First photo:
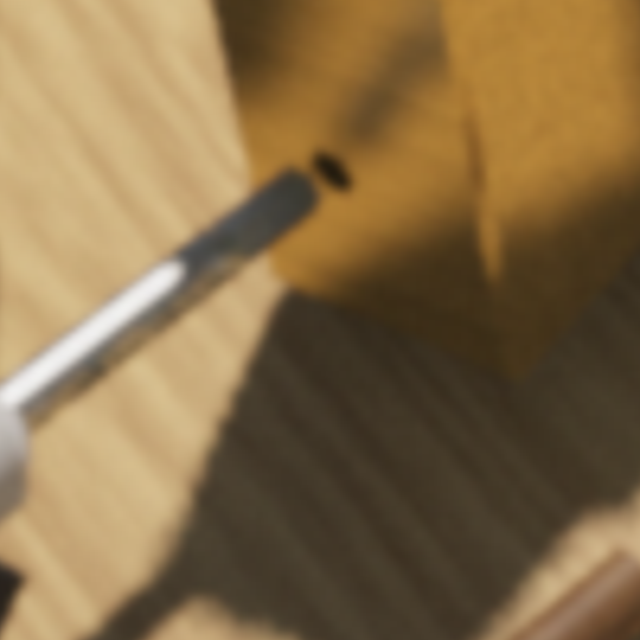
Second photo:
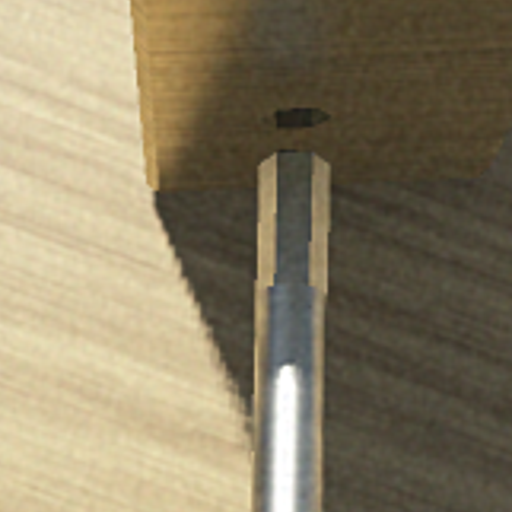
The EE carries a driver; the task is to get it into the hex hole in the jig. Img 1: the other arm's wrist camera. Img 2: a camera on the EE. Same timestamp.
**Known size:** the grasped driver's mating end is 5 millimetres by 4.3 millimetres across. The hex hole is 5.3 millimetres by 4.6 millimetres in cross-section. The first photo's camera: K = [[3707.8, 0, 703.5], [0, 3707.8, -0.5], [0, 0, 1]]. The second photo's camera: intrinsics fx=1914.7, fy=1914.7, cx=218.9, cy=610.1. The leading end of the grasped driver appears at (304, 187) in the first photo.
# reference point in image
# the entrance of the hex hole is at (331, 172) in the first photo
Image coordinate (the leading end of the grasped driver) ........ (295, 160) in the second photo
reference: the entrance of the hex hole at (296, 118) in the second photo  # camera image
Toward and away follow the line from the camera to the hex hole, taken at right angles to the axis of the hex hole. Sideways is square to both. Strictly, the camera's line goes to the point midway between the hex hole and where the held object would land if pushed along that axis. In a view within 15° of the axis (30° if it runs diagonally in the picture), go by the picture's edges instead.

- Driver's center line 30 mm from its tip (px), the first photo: (52, 380)
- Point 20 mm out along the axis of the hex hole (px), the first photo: (187, 319)
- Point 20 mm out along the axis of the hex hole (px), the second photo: (311, 394)
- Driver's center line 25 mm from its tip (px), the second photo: (286, 503)
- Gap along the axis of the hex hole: 3.3 mm
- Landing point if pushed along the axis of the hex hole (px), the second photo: (292, 115)
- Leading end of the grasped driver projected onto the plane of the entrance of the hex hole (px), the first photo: (327, 163)
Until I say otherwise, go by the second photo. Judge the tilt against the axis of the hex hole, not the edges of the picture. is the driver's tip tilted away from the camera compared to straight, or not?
yes
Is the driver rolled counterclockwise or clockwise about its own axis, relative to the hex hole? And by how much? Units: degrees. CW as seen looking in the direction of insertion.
Counterclockwise, 2°
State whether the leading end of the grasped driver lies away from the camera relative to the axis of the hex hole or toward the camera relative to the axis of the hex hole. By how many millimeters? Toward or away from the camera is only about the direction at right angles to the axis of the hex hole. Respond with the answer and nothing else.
Toward, 0.9 mm
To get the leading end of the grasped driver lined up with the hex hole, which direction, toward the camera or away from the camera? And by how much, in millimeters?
Away, 0.9 mm
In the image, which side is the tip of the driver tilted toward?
Right
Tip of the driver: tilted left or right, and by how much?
Right by 4°
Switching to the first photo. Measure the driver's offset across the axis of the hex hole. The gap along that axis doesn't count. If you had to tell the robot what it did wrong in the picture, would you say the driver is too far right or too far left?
I'd say it's too far left.
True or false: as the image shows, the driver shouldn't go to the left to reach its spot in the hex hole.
True
